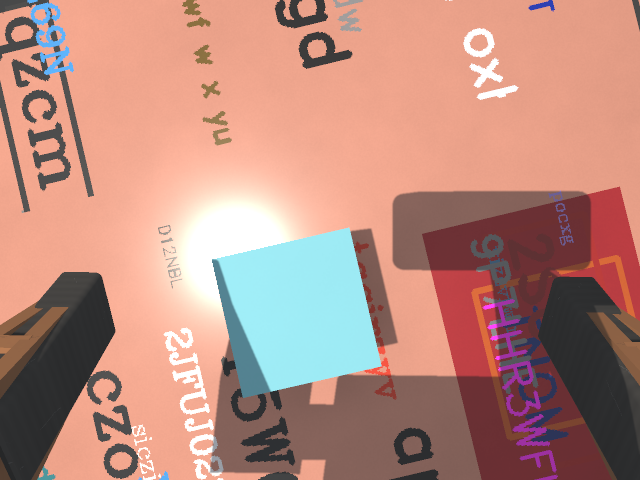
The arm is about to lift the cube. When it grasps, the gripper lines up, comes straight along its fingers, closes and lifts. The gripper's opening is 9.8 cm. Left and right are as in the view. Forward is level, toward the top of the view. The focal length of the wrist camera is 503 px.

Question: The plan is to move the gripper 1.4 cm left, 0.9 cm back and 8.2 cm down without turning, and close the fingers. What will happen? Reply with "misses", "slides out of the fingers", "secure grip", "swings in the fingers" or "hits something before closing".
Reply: secure grip

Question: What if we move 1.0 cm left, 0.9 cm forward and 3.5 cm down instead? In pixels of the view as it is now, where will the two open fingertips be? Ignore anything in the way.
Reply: [128, 260] and [460, 263]

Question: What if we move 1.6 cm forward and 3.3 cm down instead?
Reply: [159, 235] and [494, 238]

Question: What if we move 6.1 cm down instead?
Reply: [185, 283] and [467, 286]

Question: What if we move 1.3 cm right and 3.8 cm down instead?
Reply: [207, 289] and [532, 292]

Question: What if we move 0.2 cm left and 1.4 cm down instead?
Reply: [126, 297] and [511, 301]
